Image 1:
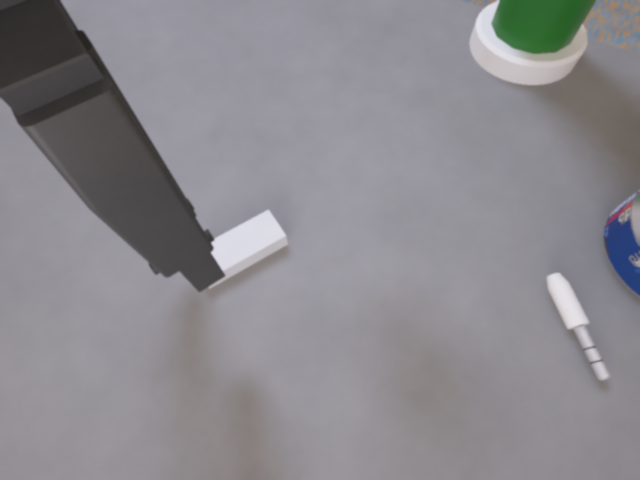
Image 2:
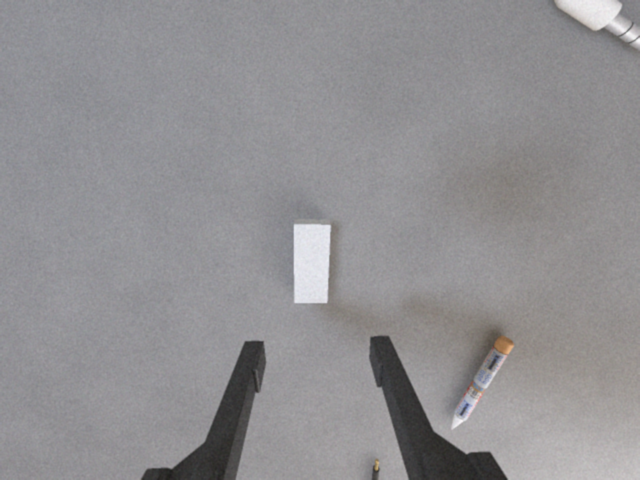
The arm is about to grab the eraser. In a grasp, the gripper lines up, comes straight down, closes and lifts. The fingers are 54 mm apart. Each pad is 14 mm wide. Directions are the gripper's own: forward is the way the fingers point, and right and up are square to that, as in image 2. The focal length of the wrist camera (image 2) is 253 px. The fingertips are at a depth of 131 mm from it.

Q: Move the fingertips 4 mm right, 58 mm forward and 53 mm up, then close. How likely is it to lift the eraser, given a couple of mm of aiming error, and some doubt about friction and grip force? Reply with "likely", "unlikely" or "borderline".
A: likely
